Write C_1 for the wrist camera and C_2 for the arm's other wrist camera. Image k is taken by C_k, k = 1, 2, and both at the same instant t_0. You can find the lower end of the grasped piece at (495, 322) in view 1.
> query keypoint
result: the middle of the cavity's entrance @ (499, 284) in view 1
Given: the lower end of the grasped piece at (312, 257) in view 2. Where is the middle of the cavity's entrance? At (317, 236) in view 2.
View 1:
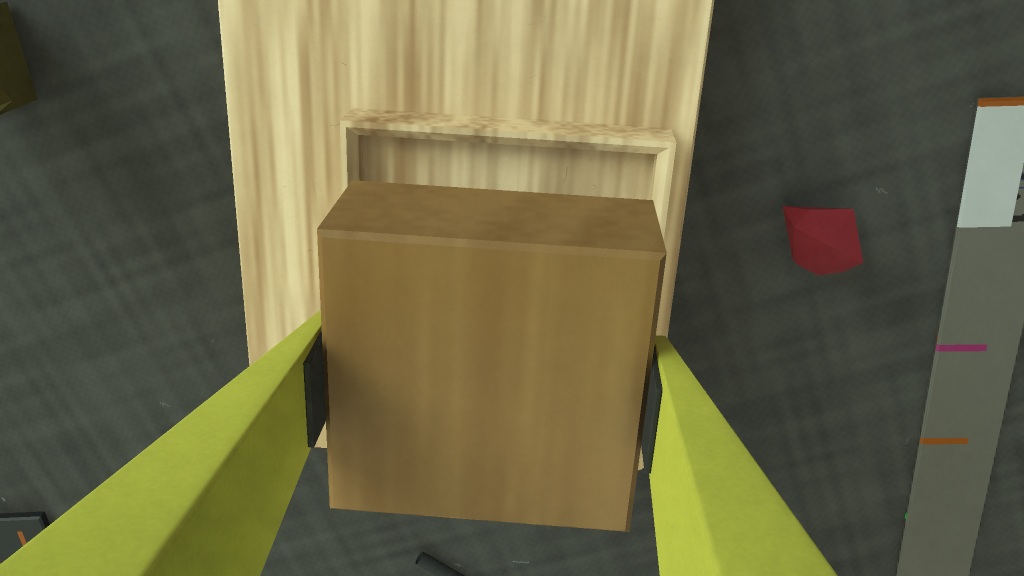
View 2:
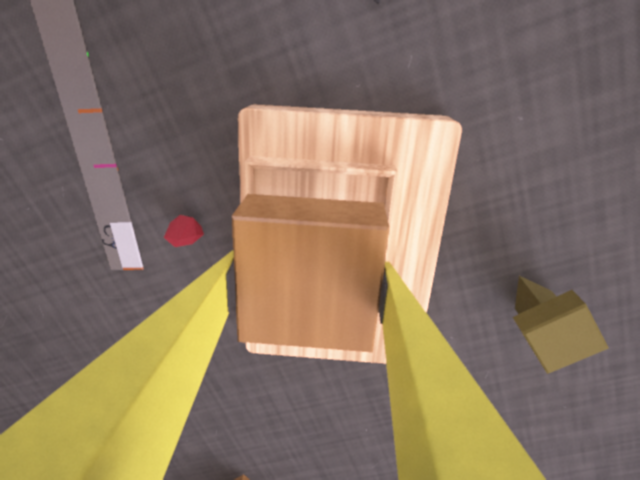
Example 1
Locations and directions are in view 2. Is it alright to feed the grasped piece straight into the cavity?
Yes. It's lined up and straight, so slide it straight in.
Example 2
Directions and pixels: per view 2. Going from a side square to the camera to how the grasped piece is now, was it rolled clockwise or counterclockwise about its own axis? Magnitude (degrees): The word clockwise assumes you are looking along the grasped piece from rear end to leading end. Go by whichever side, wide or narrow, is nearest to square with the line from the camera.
6° counterclockwise
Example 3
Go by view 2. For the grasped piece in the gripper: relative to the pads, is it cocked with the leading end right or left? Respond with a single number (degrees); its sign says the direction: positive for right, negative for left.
0
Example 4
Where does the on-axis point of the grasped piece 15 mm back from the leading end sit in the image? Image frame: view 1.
(489, 360)
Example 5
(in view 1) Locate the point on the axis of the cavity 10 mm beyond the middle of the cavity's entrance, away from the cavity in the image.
(496, 305)
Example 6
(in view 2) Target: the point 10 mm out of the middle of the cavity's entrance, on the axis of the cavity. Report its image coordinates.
(315, 245)
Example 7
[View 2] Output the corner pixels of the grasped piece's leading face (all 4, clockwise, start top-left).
(250, 195), (380, 204), (367, 312), (253, 304)
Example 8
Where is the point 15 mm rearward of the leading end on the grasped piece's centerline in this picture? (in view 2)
(309, 275)
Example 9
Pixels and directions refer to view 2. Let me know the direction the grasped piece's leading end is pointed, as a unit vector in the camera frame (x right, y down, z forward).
[0.06, -0.42, 0.91]
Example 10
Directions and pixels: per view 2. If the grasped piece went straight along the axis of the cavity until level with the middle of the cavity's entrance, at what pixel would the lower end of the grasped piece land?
(315, 238)
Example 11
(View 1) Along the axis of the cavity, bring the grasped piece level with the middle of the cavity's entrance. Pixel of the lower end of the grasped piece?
(502, 280)
